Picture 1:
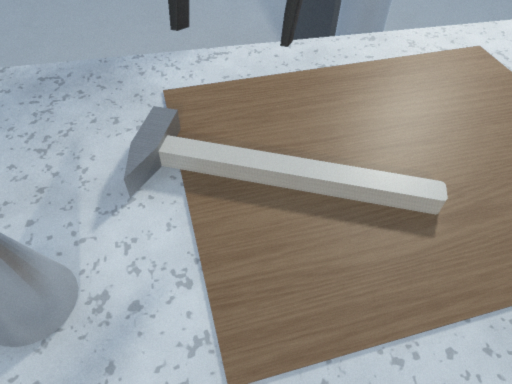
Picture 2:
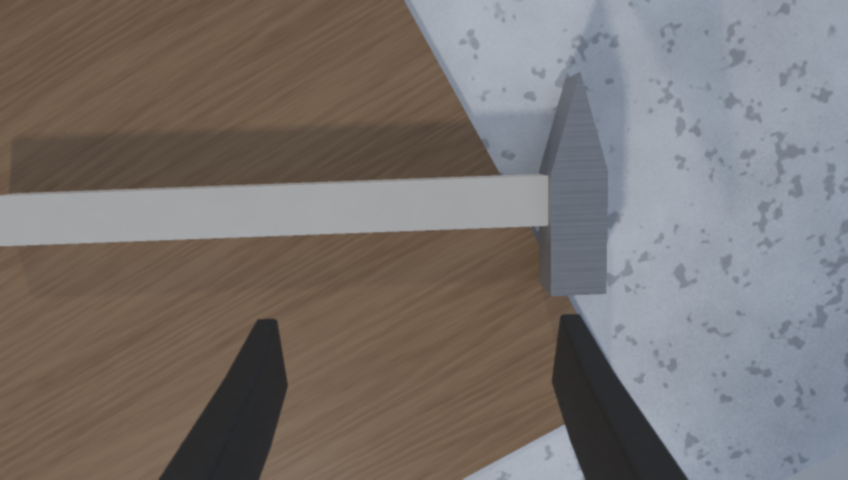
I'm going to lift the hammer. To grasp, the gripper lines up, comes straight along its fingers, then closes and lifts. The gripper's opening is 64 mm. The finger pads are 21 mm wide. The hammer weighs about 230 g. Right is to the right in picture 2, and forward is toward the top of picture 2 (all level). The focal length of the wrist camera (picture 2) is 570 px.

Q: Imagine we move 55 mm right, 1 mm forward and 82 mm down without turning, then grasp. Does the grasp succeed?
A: Yes.

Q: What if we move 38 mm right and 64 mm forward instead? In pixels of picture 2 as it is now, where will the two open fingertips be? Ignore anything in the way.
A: (445, 71) and (738, 68)

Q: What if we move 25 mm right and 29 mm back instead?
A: (389, 467) and (651, 462)

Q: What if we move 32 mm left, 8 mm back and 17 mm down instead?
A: (178, 361) and (419, 357)

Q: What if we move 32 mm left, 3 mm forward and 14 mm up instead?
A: (111, 364) and (418, 359)

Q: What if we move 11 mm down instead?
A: (293, 338) and (544, 334)

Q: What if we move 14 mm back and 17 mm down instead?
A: (299, 383) and (538, 379)
